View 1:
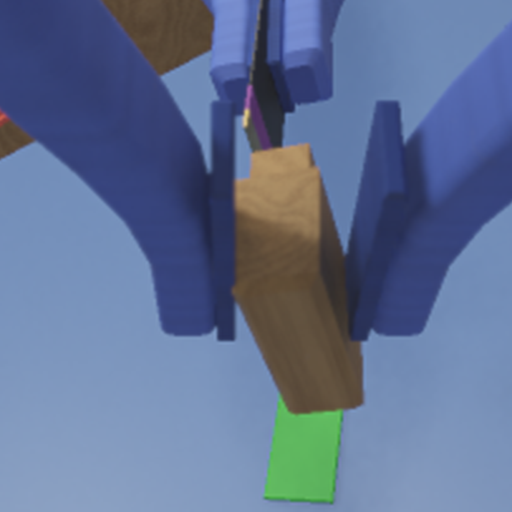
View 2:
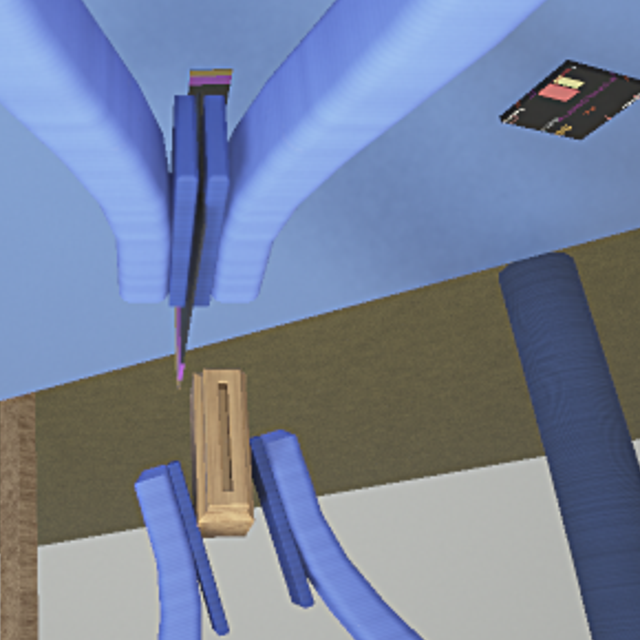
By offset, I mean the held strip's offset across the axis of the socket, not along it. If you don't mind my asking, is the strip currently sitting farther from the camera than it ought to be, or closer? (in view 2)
farther
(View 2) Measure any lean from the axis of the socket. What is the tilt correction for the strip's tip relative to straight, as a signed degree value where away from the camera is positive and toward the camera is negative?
+3°
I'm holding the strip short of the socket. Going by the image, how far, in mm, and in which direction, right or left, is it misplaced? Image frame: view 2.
12 mm, left
